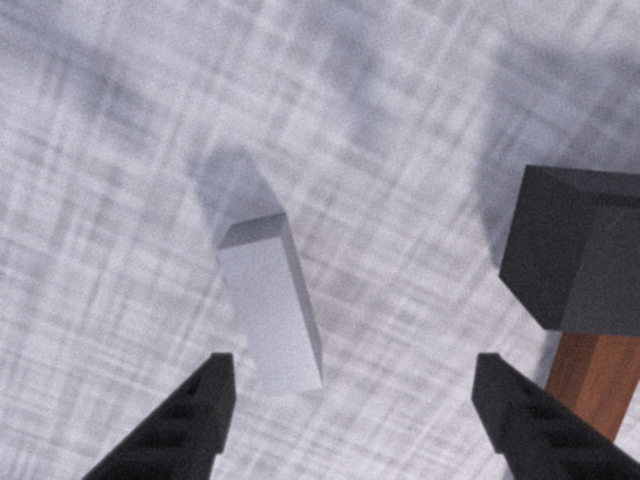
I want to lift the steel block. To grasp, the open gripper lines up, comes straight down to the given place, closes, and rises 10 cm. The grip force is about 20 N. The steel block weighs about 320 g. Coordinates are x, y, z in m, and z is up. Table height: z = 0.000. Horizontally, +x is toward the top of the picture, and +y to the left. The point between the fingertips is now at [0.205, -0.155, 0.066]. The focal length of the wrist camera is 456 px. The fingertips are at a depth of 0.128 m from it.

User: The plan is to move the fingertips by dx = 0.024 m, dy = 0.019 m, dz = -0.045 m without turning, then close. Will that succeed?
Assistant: Yes

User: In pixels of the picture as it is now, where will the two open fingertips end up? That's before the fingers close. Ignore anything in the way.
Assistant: [198, 239] and [386, 240]

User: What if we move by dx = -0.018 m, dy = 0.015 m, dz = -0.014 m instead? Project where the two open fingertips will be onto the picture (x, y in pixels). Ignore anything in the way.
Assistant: [200, 396] and [407, 396]

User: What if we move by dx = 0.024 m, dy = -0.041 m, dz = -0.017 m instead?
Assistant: [378, 274] and [602, 274]

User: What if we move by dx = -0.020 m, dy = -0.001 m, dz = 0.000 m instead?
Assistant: [241, 431] and [467, 431]

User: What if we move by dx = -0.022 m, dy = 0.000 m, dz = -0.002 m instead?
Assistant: [241, 431] and [462, 431]
